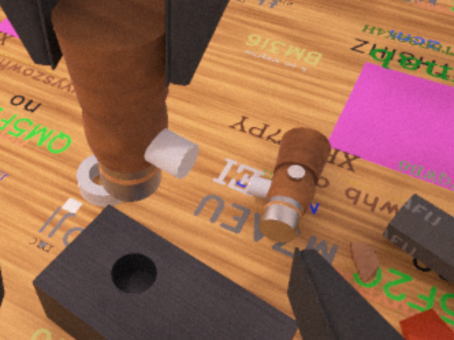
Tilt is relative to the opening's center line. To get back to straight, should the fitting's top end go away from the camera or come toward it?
Away

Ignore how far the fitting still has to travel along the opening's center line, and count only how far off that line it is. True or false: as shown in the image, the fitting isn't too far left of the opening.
True

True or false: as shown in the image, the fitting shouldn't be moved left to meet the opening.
False

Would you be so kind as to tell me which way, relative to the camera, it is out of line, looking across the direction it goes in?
Toward the camera
